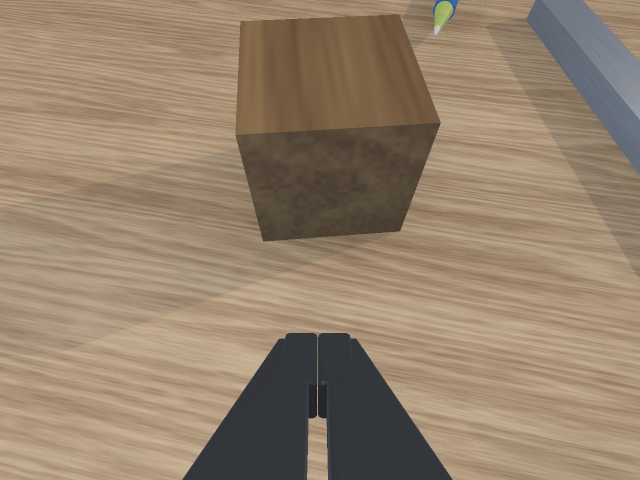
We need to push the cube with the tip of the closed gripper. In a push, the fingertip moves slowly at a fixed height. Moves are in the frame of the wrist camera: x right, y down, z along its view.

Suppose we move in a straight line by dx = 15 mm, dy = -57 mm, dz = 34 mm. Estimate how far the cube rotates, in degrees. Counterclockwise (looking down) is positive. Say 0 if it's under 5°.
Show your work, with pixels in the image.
The push goes from (317, 348) to (362, 151).
In the image, it goes mostly up.
The center of mass is at (326, 135). Projected to the push's height, it's at (327, 122).
The push's line passes right of the center of mass.
Pushing up, right of the center of mass, turns it counterclockwise.
Answer: 9

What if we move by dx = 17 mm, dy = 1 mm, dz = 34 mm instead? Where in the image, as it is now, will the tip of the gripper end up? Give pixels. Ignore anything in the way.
(368, 321)

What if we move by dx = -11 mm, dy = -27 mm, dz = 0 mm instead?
(274, 240)

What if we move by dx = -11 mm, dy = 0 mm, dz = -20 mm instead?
(257, 381)
